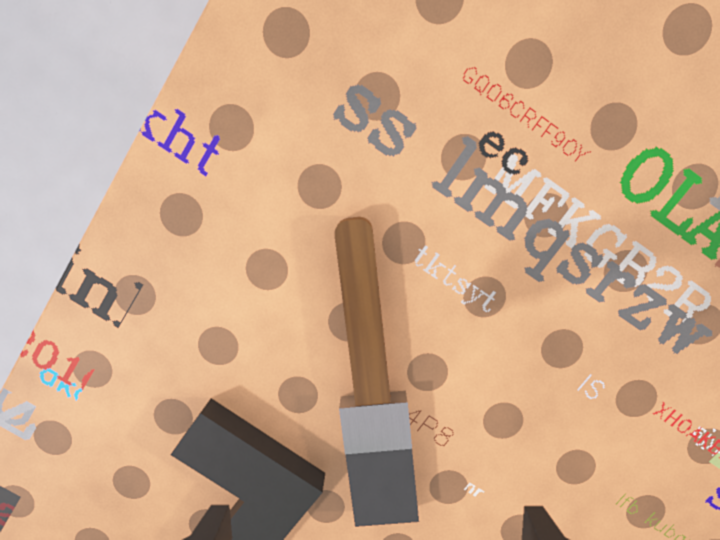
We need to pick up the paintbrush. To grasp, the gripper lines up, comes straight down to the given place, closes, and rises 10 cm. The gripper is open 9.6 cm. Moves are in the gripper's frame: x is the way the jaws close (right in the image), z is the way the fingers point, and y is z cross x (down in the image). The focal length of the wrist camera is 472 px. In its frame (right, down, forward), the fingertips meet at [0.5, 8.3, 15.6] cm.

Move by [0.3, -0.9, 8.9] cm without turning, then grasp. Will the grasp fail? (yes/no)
no
